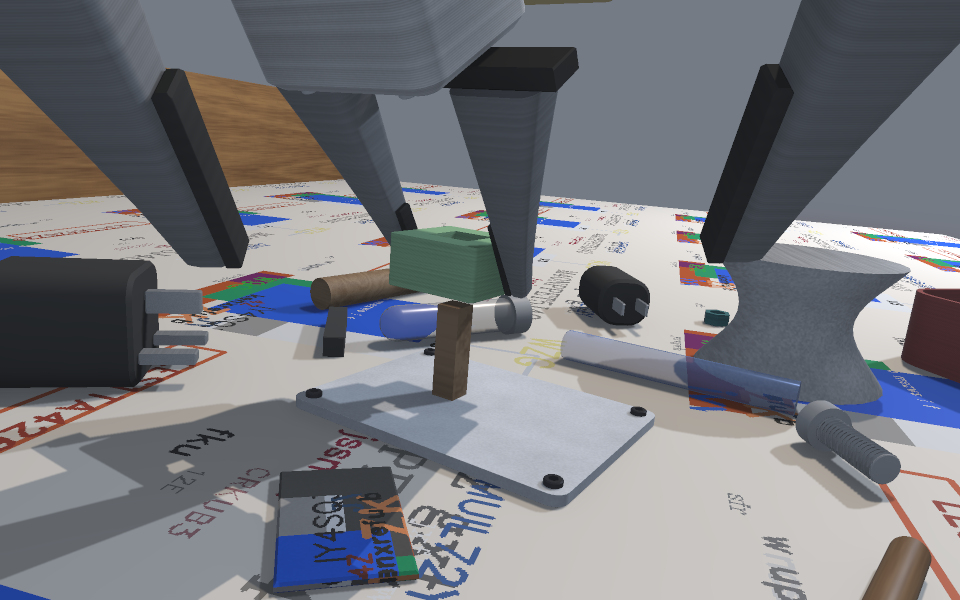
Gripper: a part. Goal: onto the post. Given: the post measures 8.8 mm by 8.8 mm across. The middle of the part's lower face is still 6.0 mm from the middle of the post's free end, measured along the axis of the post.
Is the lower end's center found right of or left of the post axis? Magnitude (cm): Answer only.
Right, 0.04 cm

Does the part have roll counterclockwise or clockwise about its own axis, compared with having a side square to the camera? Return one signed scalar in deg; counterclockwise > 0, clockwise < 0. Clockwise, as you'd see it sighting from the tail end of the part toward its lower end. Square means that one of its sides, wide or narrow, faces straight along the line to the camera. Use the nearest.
-34

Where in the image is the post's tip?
(455, 304)

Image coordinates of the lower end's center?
(457, 286)

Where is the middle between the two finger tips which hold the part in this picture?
(466, 281)

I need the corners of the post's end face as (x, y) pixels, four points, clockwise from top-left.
(437, 303), (452, 300), (473, 304), (458, 308)

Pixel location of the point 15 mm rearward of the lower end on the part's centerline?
(461, 243)

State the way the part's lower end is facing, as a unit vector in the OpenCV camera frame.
[-0.08, 0.97, 0.23]

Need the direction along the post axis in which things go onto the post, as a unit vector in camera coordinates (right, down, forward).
[-0.08, 0.97, 0.23]

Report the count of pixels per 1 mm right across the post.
2.9

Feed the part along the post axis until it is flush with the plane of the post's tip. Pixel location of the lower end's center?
(456, 303)

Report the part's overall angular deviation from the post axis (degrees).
0°
